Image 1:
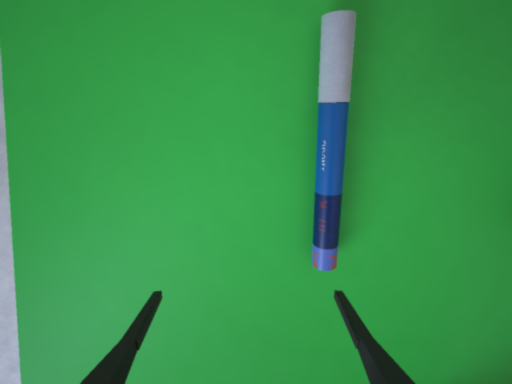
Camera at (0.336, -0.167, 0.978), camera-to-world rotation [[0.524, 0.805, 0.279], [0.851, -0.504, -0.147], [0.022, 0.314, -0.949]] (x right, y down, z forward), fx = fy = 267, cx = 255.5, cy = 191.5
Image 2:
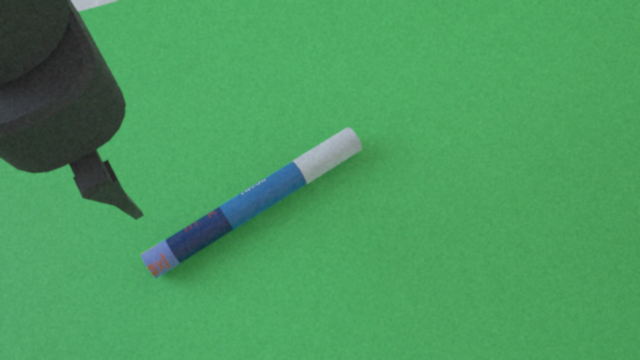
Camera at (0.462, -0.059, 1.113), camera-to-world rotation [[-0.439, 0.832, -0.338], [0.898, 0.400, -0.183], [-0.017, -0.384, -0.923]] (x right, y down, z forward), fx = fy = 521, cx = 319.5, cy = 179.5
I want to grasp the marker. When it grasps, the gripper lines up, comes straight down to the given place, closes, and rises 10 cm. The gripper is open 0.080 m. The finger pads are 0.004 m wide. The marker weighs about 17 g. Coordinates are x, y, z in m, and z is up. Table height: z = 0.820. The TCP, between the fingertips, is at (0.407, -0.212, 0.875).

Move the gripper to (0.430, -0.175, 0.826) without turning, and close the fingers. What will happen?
It's held firmly, and lifts cleanly.

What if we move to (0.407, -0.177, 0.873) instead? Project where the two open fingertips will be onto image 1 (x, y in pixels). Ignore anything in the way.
(226, 256) and (402, 256)

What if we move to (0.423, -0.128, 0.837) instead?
(320, 201) and (458, 202)

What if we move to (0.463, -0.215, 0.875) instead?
(224, 371) and (376, 369)

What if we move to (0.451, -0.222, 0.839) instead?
(209, 311) and (334, 310)

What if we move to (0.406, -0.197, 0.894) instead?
(175, 307) and (381, 305)

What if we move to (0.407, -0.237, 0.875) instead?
(121, 317) and (288, 316)

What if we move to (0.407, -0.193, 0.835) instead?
(208, 234) and (343, 234)
